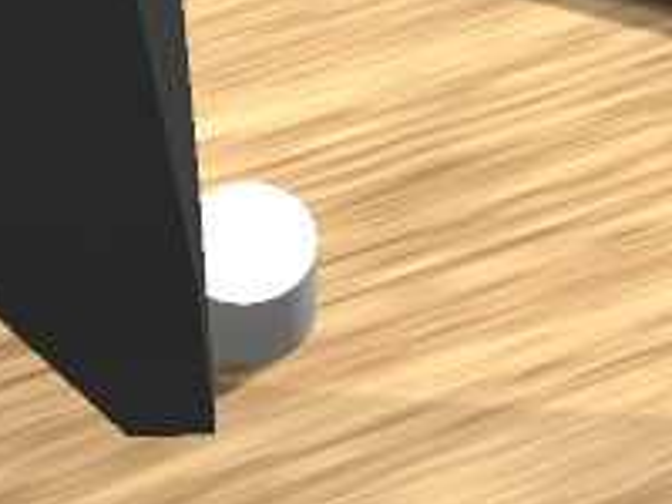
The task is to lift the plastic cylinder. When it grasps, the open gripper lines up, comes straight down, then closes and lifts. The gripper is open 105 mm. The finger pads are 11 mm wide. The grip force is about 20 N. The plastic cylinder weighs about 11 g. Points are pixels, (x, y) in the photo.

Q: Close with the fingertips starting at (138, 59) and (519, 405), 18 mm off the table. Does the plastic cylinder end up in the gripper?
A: No
